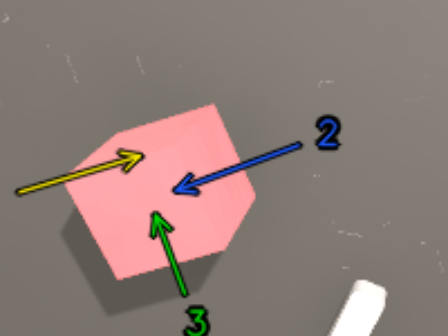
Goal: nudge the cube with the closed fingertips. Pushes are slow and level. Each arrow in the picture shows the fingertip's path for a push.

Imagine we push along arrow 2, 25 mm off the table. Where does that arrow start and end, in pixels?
From [299, 145] to [176, 190]

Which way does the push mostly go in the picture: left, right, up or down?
left

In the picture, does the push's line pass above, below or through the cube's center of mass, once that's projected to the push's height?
Through it

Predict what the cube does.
It slides along with almost no turn.
